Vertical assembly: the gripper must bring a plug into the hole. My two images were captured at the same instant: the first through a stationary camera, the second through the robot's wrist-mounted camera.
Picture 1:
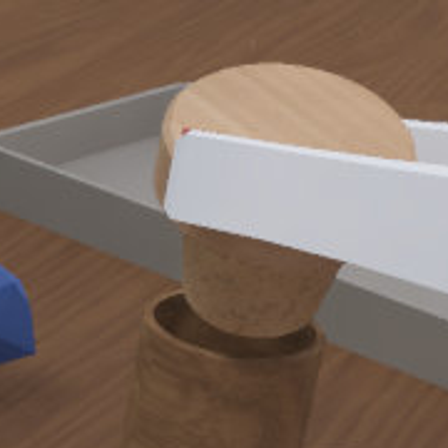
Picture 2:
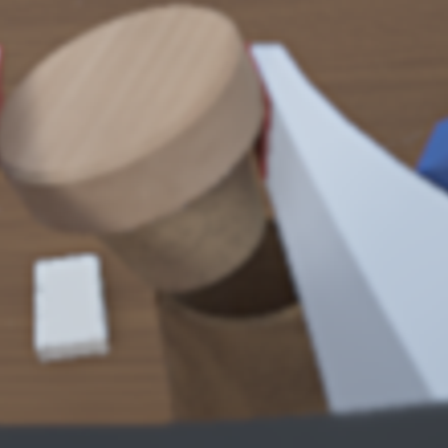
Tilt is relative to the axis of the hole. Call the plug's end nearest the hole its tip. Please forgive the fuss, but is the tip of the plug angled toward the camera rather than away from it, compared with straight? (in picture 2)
No
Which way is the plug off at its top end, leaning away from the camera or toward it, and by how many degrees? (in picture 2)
Toward the camera, 5.8°
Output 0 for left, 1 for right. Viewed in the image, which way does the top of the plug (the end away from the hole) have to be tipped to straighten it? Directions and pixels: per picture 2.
1
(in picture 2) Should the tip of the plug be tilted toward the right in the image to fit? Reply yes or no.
no
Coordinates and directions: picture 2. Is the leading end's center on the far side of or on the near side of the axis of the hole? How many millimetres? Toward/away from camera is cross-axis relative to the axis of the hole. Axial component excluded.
near side, 3 mm
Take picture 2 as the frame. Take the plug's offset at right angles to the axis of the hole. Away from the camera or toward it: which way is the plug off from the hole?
toward
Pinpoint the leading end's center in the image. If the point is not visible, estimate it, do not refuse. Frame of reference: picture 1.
[250, 292]
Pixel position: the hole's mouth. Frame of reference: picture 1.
[234, 323]
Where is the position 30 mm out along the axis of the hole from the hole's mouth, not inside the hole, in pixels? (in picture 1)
[271, 141]
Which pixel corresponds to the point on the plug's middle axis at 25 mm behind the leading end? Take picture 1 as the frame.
[283, 160]
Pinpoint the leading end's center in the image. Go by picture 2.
[197, 237]
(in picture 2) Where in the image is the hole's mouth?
[247, 265]
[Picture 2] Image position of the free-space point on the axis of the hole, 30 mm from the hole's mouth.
[229, 93]
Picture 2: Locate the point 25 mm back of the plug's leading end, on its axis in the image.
[124, 110]
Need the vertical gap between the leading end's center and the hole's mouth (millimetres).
8 mm
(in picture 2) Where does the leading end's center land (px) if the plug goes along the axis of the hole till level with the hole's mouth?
[203, 282]
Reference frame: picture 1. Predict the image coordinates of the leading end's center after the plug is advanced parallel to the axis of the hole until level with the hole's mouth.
[240, 342]
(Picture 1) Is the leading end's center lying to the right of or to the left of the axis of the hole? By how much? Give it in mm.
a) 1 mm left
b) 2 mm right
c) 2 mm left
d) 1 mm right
b
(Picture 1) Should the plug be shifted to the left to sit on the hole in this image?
Yes
